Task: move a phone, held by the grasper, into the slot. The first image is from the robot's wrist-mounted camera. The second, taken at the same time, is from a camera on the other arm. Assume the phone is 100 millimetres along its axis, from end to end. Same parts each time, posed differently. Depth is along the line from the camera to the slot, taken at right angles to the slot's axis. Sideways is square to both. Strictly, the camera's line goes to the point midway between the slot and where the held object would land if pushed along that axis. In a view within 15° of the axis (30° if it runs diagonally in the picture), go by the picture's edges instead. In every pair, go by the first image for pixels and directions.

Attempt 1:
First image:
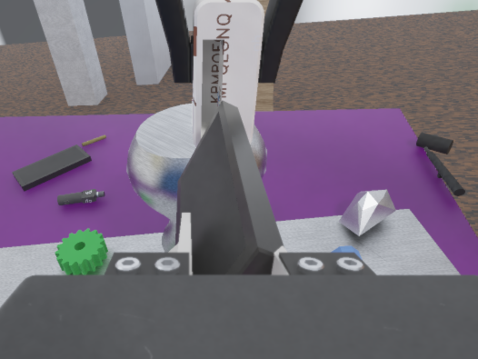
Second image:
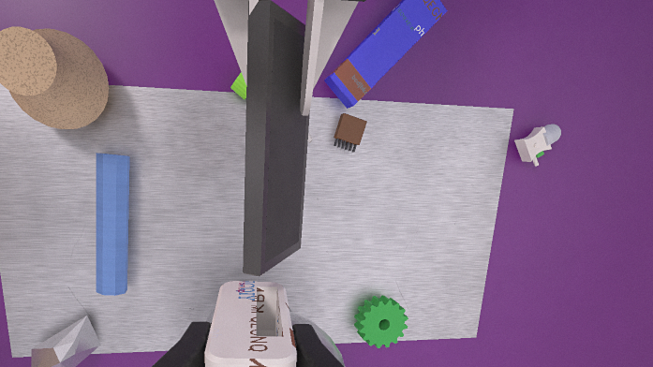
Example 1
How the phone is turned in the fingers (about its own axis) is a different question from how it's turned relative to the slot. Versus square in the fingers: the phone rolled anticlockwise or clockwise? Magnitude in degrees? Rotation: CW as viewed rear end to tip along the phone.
25.5° clockwise
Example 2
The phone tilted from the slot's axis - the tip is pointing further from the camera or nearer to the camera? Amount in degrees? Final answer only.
0.0°
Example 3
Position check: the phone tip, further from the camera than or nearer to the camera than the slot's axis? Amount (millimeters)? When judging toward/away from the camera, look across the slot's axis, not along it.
21.8 mm further
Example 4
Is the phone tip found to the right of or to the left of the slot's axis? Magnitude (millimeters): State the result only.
6.4 mm left

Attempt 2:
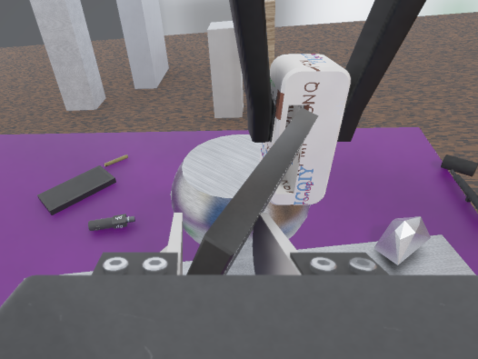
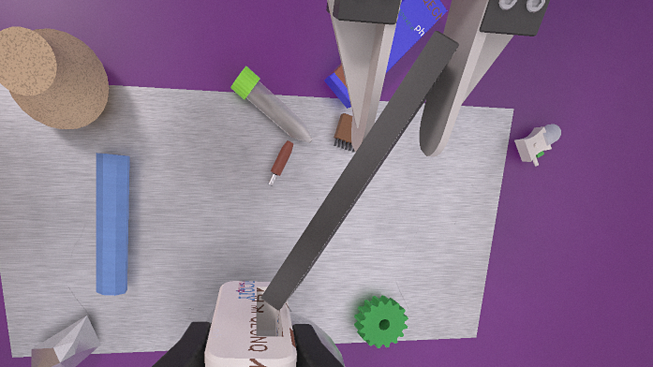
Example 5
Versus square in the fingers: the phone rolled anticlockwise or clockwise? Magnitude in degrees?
17.8° clockwise
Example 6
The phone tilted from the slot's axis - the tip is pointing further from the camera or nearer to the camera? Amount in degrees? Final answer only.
17.3° further
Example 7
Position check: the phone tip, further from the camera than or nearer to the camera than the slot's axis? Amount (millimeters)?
6.5 mm nearer
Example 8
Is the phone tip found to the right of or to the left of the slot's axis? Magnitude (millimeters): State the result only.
2.7 mm left

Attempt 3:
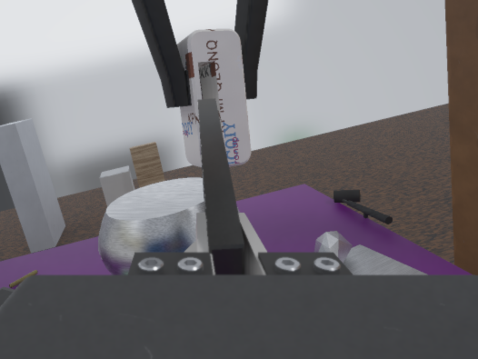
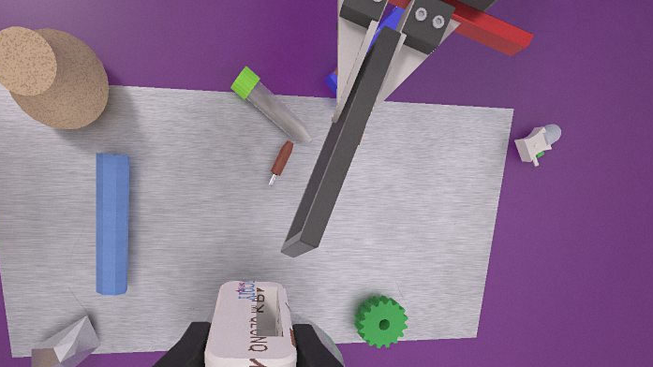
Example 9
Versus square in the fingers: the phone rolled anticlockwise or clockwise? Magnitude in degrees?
4.1° anticlockwise
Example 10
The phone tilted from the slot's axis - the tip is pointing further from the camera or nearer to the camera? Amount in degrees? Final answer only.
20.6° further
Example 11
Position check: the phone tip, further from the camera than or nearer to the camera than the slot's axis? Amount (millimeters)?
11.4 mm nearer
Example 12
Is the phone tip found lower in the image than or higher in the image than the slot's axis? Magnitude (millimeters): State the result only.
19.3 mm lower
